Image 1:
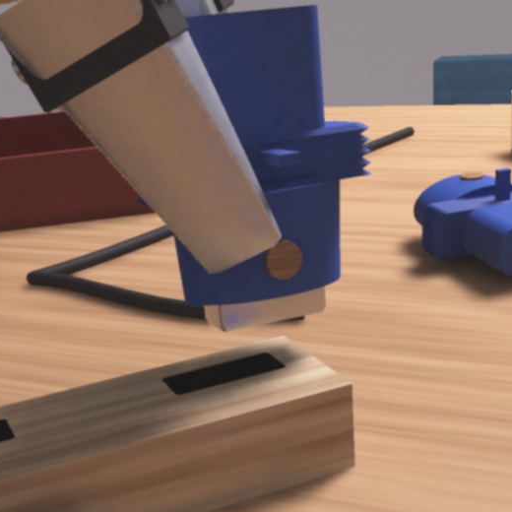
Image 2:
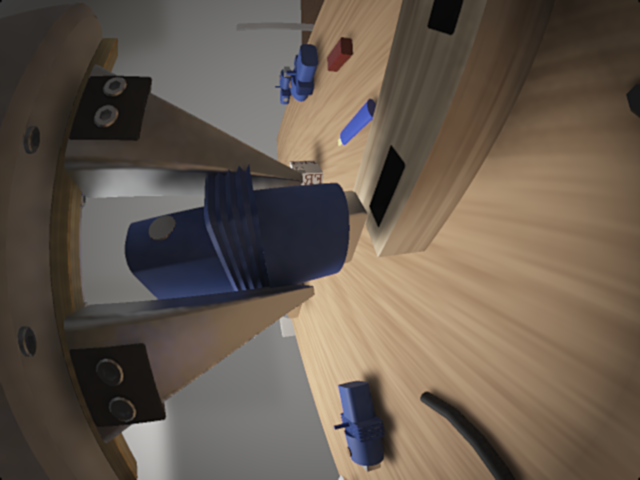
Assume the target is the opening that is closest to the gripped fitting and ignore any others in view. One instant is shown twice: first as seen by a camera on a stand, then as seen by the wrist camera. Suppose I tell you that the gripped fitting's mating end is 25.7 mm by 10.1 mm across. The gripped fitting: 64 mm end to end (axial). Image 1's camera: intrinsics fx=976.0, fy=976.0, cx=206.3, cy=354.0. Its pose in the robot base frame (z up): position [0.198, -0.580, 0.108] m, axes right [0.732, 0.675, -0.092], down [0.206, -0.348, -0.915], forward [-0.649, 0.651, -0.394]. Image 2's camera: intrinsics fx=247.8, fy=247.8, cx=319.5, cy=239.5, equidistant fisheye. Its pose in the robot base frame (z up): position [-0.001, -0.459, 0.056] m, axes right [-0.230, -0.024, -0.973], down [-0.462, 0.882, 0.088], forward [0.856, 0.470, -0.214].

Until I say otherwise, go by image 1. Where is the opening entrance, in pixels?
(223, 372)

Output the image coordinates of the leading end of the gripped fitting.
(266, 316)

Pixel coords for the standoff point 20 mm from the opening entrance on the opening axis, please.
(215, 286)

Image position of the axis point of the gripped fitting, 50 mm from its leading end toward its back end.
(246, 86)

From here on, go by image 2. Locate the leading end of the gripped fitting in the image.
(353, 229)

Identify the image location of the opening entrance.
(384, 188)

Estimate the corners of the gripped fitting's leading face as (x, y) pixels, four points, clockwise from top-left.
(354, 190), (368, 214), (351, 261), (341, 240)

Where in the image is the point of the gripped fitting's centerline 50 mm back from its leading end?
(193, 259)

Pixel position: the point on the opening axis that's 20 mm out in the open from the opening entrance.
(320, 190)

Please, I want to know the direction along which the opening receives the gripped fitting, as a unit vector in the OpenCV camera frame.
[0.97, -0.09, 0.21]

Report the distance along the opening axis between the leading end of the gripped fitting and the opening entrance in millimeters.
9 mm

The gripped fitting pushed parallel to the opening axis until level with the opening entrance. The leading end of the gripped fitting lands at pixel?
(377, 227)

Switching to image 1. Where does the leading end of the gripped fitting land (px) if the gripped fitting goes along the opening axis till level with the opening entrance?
(269, 352)

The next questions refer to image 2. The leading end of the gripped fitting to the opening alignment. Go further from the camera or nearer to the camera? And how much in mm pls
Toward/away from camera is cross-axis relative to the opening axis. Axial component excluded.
nearer, 7 mm

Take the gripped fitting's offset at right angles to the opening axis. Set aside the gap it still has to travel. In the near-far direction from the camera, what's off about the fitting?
It's too far from the camera.

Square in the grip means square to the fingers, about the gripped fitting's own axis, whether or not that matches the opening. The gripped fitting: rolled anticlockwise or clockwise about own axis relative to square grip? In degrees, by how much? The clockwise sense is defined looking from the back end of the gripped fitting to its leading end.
anticlockwise, 32°

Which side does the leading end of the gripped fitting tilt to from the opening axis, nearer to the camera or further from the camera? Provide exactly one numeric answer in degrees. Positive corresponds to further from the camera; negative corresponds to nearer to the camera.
3

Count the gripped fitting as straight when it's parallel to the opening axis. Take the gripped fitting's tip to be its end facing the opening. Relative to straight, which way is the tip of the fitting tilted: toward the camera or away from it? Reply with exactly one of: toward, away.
away

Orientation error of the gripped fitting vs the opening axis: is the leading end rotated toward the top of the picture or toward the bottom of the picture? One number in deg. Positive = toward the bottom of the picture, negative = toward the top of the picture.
-5

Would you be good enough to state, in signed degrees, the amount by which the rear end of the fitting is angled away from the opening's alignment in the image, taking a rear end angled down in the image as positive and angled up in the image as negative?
+5°
